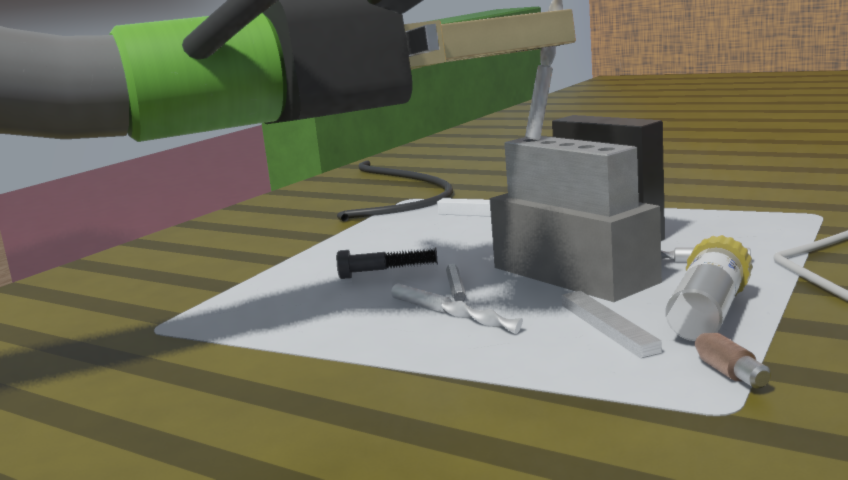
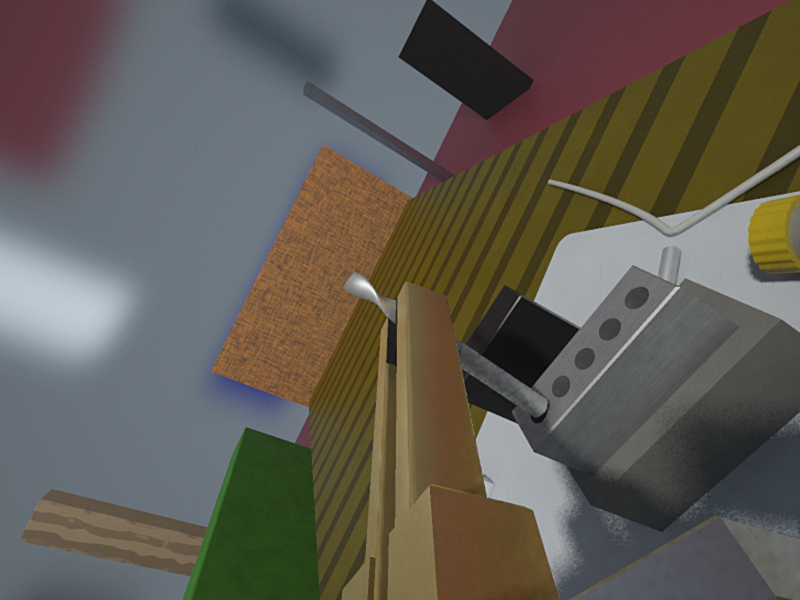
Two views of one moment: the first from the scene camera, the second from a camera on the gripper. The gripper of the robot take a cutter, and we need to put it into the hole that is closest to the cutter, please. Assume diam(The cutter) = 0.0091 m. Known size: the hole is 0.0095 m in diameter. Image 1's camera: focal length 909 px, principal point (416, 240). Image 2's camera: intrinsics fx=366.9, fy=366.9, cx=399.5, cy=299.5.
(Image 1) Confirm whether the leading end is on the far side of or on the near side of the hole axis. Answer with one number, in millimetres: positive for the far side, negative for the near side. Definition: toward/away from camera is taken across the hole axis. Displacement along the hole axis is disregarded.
-2.8
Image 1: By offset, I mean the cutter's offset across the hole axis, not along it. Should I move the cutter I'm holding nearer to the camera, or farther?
I should move it farther.
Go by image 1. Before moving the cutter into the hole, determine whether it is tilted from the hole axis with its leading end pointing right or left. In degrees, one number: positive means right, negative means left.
-14
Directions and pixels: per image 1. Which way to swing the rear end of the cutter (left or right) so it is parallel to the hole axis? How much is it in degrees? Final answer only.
left, 14°
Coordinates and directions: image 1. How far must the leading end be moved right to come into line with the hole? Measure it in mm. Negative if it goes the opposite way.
-0.9
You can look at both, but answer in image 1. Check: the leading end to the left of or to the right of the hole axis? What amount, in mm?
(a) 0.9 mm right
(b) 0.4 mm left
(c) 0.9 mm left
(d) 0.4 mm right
a
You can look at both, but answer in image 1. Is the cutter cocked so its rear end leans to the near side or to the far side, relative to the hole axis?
far side
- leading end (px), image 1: (532, 139)
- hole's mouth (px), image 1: (530, 140)
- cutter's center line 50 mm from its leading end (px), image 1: (547, 55)
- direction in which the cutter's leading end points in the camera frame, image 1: [-0.16, 0.98, 0.14]
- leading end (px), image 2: (541, 408)
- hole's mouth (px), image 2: (538, 412)
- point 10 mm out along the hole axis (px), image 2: (520, 404)
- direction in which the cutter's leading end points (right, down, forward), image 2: [0.83, 0.56, 0.02]
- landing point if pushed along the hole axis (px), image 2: (543, 409)
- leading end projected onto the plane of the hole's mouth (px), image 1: (532, 141)
